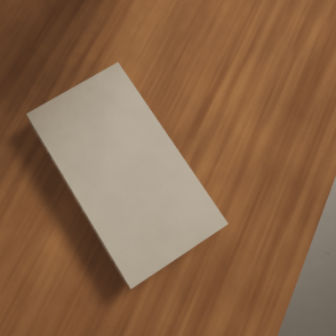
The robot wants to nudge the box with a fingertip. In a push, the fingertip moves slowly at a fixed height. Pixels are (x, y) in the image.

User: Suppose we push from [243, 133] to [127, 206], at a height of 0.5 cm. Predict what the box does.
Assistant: It slides, and turns clockwise by about 35° (seen from above).
